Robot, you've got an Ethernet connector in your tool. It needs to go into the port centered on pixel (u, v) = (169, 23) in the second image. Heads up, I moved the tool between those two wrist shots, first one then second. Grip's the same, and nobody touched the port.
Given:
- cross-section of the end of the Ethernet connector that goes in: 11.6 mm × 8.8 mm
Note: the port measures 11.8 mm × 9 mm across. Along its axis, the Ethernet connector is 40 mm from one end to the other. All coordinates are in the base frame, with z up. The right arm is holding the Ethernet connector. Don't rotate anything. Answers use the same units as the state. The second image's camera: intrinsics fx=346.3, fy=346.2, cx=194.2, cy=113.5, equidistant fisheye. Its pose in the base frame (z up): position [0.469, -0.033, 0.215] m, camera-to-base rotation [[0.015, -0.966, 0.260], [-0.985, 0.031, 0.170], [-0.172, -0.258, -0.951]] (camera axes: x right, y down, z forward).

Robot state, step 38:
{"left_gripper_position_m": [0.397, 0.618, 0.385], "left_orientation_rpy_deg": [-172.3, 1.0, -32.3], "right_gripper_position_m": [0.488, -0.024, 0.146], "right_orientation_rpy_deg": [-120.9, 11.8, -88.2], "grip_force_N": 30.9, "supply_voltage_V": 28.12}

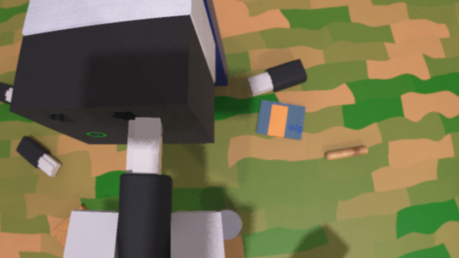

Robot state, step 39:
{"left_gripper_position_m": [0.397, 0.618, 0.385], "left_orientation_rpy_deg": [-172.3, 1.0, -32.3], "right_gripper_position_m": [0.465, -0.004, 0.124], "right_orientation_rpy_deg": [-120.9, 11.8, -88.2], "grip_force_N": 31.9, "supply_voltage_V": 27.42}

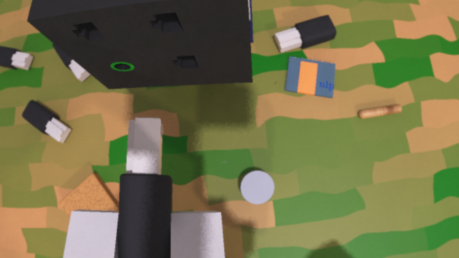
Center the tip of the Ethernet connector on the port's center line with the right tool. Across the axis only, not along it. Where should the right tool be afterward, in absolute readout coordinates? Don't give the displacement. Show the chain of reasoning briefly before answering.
Now at [0.465, -0.004, 0.124]
Move by [0.000, -0.004, 0.000]
x: 0.465 + 0.000 = 0.465
y: -0.004 - 0.004 = -0.008
z: 0.124 + 0.000 = 0.124
=> [0.465, -0.008, 0.124]
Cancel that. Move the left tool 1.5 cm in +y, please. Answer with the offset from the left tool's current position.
[0.000, 0.015, 0.000]
